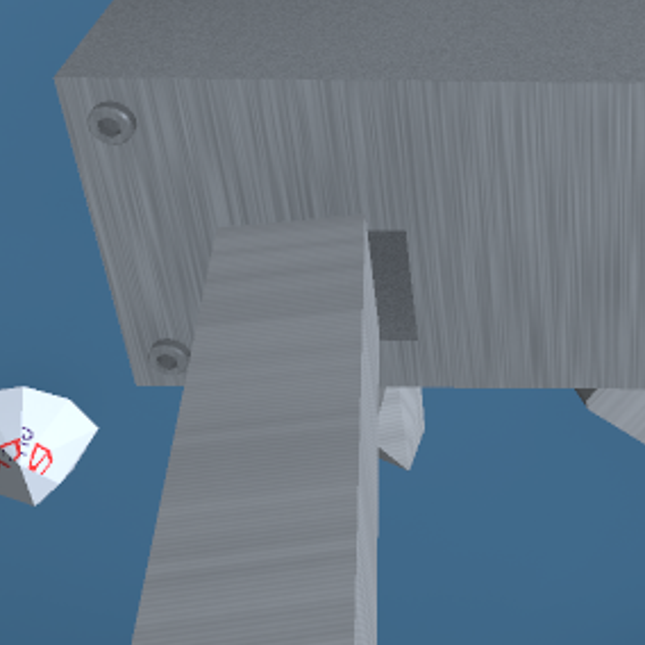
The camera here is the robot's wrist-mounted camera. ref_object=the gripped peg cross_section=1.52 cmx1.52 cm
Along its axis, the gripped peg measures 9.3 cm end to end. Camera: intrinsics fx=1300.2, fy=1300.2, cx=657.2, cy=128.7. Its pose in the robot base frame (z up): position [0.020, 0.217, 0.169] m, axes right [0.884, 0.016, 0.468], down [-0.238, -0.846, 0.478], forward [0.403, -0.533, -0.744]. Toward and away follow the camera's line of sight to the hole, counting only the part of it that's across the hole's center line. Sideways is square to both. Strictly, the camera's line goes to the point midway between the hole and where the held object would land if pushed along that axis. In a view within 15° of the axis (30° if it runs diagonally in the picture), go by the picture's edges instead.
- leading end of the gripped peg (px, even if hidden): (301, 275)
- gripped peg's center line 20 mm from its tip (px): (289, 396)
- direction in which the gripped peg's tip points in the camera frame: [-0.18, -0.48, 0.86]
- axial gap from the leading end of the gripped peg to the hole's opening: 13 mm
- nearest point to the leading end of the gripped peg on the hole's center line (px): (318, 362)
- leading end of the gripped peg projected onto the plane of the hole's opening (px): (327, 203)
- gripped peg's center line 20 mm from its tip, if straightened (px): (253, 407)
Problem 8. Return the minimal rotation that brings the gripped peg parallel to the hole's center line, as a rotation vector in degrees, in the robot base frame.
[3, -10, 1]
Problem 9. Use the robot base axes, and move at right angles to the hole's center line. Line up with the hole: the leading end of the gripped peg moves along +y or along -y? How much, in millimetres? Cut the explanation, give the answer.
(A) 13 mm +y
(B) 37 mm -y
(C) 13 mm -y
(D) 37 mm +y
C
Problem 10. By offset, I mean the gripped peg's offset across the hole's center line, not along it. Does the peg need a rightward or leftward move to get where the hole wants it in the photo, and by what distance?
Rightward, 5 mm
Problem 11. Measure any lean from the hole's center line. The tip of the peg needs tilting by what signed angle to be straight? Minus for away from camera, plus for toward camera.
+6.5°
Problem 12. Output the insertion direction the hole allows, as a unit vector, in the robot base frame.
[0.46, 0.00, -0.89]
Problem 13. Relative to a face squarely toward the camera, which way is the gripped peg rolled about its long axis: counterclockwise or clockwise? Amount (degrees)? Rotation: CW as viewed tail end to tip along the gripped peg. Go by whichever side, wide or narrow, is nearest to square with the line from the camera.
11.4° counterclockwise
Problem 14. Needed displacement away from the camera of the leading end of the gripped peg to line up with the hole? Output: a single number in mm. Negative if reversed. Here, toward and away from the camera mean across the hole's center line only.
12
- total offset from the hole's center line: 13 mm
